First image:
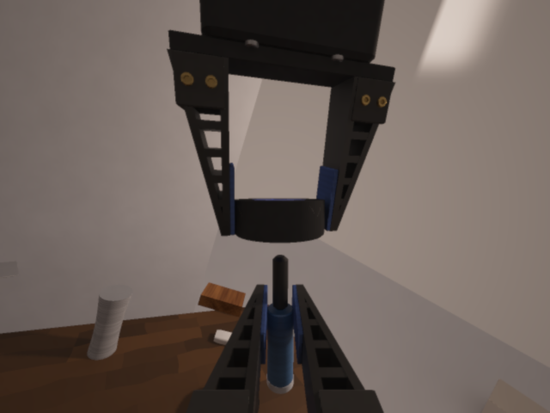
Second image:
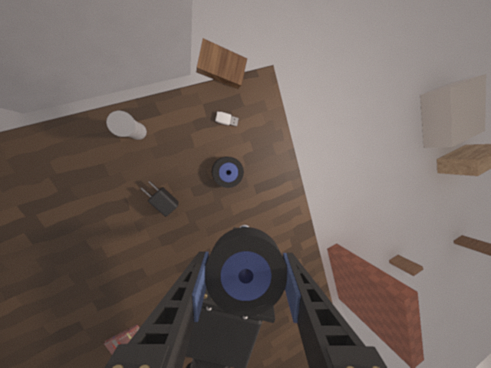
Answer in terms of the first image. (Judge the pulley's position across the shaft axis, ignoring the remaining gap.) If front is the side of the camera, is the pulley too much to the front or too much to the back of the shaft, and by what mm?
Too much to the back, 3.9 mm.
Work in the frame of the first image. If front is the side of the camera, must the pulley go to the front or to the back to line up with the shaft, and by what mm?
To the front, 3.9 mm.
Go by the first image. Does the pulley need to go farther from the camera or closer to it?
Closer to the camera, by 3.9 mm.
